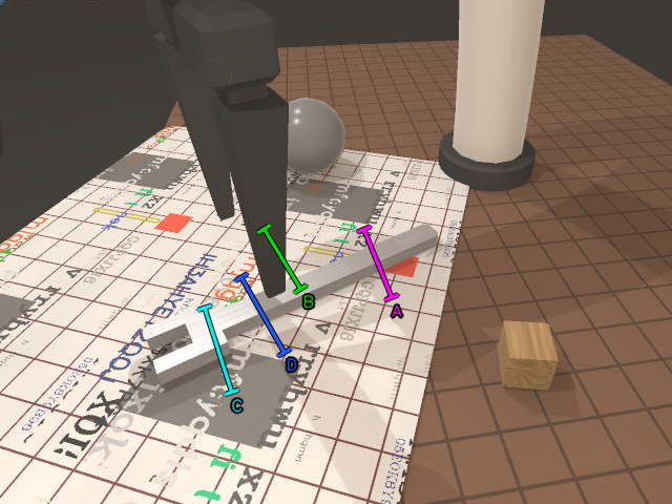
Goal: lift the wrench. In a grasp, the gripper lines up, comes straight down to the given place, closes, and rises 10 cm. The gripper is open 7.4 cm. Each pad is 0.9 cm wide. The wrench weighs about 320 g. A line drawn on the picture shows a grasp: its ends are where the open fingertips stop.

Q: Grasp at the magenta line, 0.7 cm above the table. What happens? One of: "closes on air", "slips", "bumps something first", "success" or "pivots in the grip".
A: pivots in the grip
